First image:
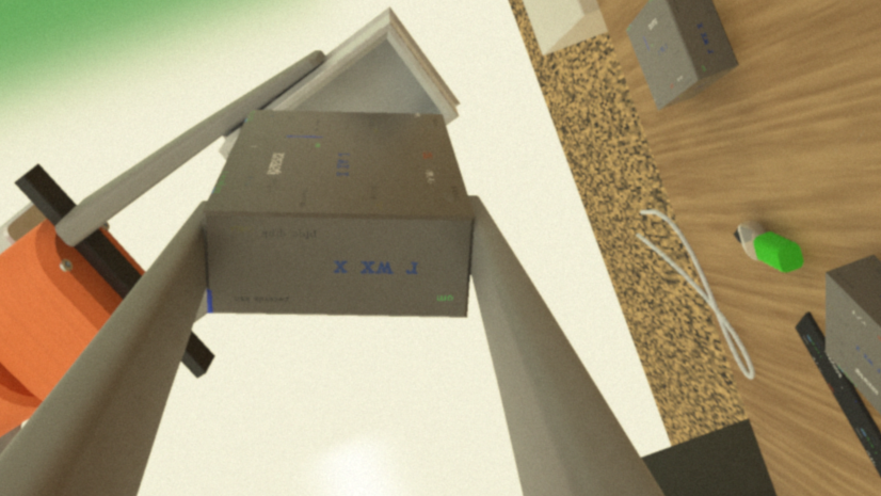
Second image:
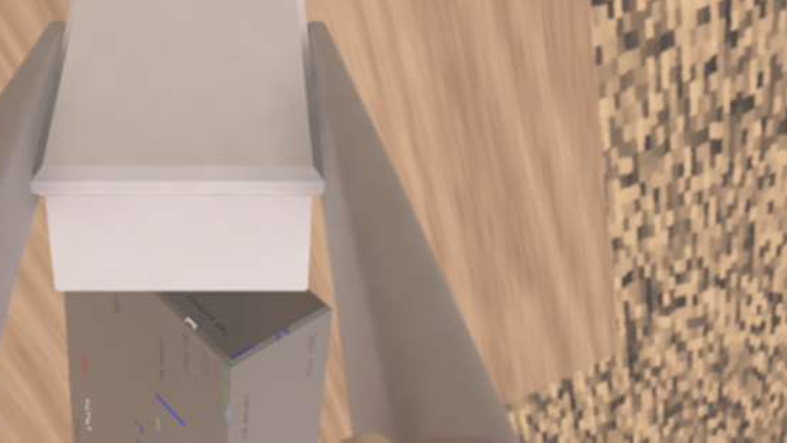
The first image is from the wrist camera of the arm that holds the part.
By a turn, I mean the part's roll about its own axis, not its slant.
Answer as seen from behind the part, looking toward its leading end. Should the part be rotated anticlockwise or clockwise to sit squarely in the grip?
anticlockwise
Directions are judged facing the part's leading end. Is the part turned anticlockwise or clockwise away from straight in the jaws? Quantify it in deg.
2° anticlockwise
